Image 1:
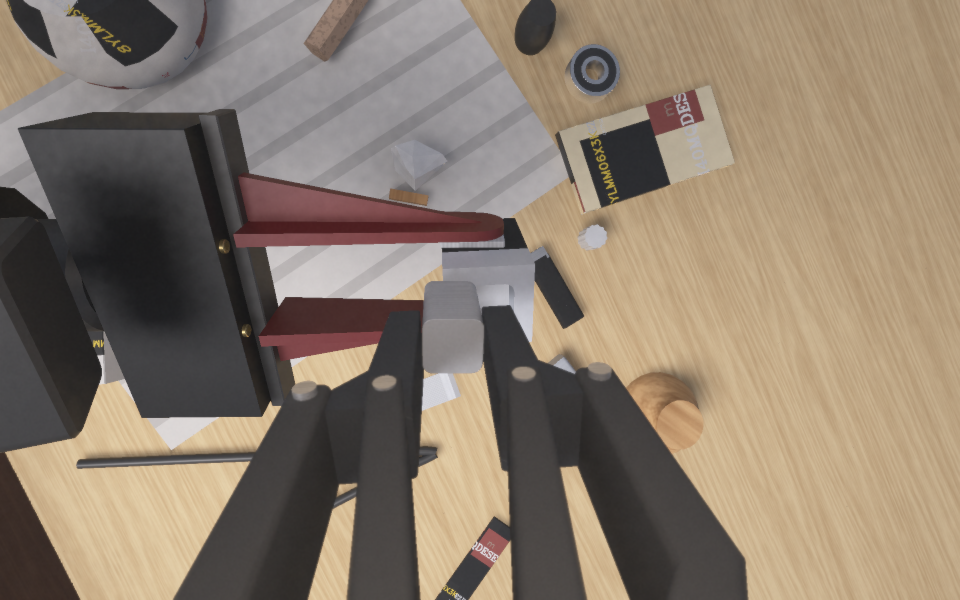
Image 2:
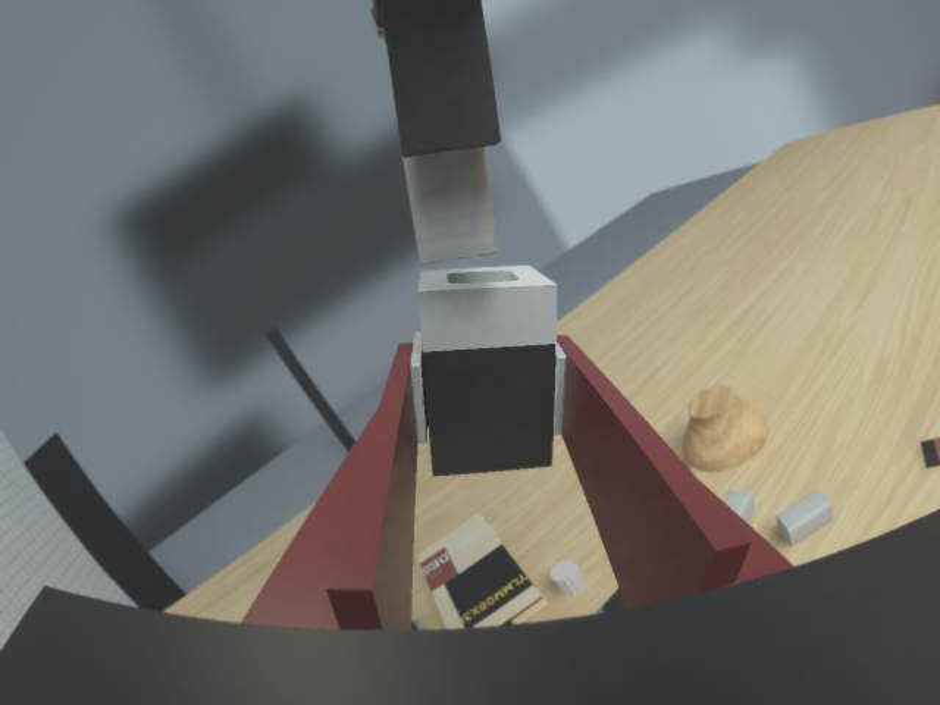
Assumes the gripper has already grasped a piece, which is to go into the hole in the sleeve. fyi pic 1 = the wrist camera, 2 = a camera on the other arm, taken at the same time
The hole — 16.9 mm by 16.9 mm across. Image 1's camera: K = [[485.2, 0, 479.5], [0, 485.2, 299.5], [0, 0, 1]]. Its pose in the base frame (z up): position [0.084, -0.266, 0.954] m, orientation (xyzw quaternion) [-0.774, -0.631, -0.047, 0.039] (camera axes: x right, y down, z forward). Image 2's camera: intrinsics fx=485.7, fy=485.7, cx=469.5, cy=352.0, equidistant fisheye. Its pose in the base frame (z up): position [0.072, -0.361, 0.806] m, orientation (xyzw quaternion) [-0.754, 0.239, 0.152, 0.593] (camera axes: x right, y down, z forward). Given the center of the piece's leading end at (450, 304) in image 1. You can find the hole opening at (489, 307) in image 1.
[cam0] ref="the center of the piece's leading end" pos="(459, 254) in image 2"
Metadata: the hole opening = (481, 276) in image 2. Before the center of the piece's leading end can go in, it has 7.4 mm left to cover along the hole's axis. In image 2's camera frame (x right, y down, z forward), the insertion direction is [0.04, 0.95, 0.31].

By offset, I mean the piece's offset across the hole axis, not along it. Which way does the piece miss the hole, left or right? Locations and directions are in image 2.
left

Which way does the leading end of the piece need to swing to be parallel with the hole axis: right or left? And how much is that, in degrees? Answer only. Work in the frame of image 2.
6° left

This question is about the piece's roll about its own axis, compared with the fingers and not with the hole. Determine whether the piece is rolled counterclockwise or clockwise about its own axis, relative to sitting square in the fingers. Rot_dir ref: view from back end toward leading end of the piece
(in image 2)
Clockwise

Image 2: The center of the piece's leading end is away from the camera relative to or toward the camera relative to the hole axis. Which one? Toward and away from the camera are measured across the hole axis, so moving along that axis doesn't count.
Toward

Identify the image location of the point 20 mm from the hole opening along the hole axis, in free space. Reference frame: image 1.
(495, 339)

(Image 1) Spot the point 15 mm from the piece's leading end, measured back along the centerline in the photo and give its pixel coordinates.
(451, 324)

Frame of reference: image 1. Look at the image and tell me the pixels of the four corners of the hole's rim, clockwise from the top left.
(463, 286), (514, 283), (513, 326), (465, 329)

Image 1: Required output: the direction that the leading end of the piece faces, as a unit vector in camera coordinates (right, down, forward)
[-0.08, -0.38, 0.92]

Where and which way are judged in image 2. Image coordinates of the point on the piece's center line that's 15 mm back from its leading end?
(448, 185)

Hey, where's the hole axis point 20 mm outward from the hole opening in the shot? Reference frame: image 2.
(478, 195)

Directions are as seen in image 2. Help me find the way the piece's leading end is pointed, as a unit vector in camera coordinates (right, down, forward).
[0.14, 0.94, 0.31]

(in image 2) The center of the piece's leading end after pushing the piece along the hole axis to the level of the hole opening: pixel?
(460, 287)

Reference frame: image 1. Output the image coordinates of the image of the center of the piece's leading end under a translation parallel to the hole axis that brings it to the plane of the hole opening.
(449, 293)
